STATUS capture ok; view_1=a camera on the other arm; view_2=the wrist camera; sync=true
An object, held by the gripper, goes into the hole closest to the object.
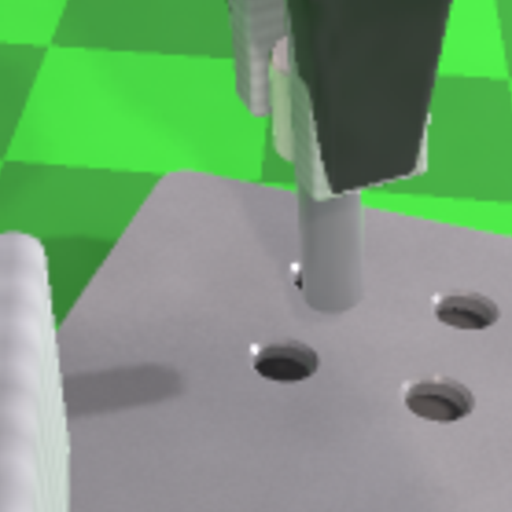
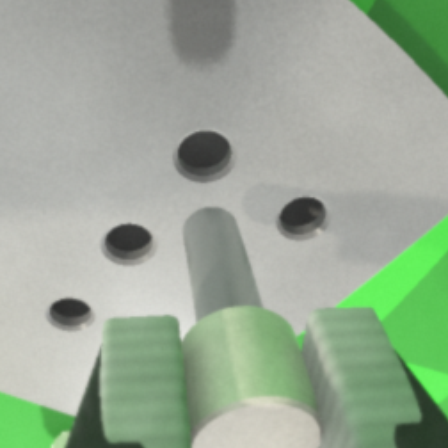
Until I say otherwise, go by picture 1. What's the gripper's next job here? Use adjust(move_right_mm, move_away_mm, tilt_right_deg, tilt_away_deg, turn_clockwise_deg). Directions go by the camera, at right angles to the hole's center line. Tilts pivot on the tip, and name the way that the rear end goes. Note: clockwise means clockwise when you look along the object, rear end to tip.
adjust(-6.3, -2.7, 8, 3, 0)
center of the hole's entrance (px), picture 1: [283, 359]
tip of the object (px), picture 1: [333, 298]
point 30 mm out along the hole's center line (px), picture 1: [302, 201]
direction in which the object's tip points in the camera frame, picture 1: [0.16, 0.76, 0.63]
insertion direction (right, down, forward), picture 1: [0.01, 0.79, 0.62]
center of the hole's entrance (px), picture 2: [205, 156]
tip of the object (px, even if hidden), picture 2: [209, 228]
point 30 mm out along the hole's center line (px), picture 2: [230, 279]
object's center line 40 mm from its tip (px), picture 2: [251, 421]
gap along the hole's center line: 11.2 mm
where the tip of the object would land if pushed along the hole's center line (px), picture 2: [202, 188]
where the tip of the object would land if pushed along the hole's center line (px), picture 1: [324, 354]
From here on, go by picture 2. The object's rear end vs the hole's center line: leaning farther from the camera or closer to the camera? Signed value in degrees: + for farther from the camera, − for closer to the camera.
-8.4
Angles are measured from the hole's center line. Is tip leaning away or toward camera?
away
